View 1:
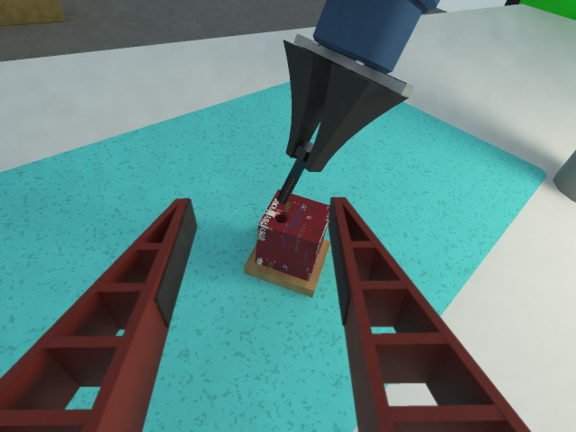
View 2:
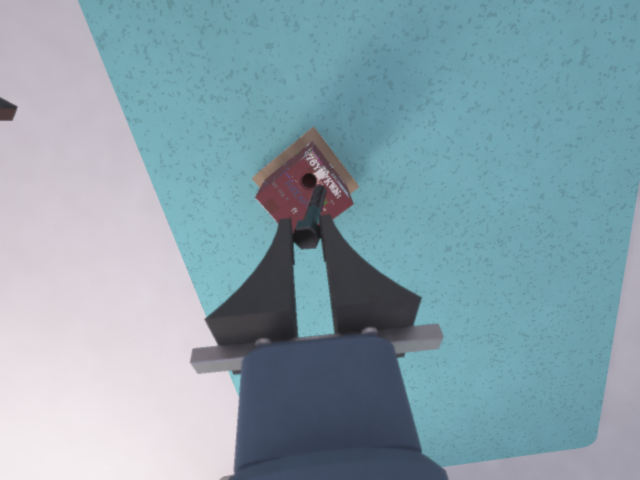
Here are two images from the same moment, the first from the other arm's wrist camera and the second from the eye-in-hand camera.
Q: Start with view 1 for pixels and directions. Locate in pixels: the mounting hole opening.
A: (281, 217)
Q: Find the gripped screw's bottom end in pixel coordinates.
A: (281, 200)
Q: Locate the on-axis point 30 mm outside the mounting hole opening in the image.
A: (285, 185)
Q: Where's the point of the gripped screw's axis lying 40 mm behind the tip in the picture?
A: (303, 158)
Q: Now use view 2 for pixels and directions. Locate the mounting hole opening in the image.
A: (309, 181)
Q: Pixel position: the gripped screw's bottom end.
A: (320, 190)
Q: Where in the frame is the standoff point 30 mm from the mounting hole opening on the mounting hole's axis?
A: (309, 194)
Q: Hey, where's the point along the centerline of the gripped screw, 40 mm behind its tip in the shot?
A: (308, 228)
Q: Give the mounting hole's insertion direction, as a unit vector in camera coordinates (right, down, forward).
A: [0.00, -0.38, 0.92]
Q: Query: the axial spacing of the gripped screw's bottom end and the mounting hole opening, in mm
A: 10 mm
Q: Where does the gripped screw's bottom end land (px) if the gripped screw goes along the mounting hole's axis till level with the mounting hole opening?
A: (319, 186)
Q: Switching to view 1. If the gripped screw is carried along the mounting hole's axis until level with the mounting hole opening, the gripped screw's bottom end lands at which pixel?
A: (280, 210)
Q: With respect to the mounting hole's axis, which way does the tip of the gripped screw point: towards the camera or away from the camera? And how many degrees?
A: 0°
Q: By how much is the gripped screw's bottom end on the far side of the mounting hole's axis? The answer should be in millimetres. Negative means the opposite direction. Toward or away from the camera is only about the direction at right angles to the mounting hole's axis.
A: 7
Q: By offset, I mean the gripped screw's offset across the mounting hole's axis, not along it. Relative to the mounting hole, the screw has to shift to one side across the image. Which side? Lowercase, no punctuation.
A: right
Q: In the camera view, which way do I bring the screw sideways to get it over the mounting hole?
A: To the right
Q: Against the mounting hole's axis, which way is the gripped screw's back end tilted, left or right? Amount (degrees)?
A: right, 15°
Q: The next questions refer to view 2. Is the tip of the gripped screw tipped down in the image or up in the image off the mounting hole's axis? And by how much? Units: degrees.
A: up, 11°
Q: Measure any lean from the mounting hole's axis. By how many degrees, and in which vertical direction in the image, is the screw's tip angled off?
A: 11° up
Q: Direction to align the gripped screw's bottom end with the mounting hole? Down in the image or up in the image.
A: up
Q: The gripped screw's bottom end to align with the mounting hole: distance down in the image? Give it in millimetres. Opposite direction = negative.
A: -3
